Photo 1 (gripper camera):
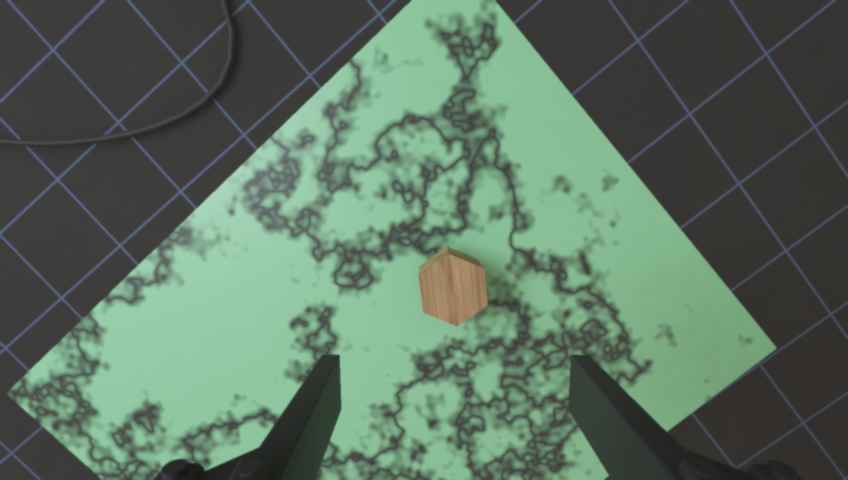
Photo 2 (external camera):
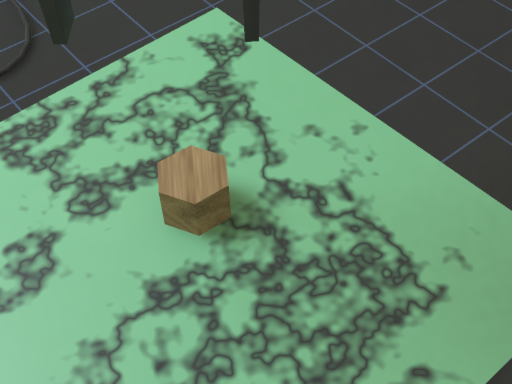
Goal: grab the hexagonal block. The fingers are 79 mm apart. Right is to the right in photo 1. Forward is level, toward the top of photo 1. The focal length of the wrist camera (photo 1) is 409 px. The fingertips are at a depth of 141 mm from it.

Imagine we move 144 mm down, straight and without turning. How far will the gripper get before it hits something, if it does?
About 132 mm

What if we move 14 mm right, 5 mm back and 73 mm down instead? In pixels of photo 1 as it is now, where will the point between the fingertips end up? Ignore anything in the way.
[472, 322]

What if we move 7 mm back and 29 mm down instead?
[449, 362]

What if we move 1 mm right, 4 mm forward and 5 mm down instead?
[457, 366]

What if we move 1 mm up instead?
[455, 384]

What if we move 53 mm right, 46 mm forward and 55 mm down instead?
[562, 229]

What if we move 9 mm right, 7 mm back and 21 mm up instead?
[491, 439]

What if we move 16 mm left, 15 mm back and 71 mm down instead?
[414, 341]
